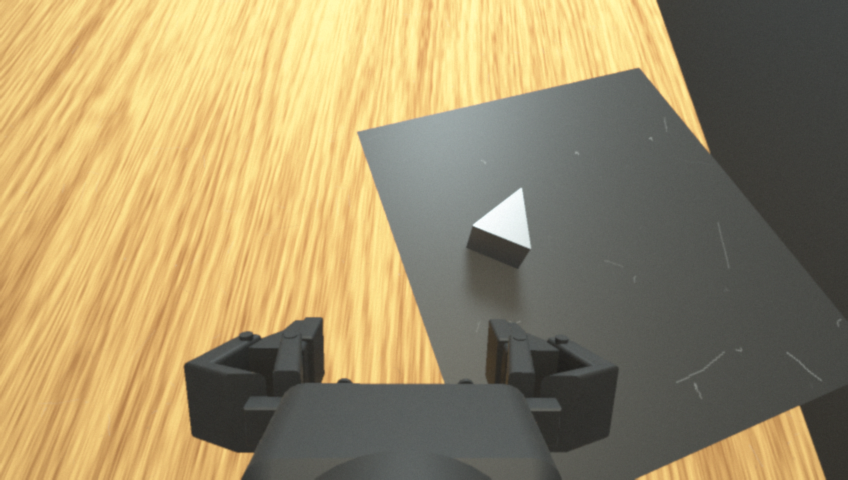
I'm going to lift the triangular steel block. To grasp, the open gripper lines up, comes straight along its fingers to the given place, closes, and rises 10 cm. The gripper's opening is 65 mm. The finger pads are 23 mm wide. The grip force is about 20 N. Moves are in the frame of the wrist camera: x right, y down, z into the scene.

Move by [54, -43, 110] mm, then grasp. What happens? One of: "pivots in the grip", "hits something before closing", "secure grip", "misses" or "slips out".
secure grip

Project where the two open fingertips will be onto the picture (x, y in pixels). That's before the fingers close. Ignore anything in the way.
[445, 238] and [541, 240]

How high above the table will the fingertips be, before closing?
20 mm

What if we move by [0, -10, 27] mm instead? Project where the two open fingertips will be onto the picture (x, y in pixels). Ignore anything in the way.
[338, 310] and [477, 312]

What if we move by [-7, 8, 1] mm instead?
[307, 367] and [469, 368]
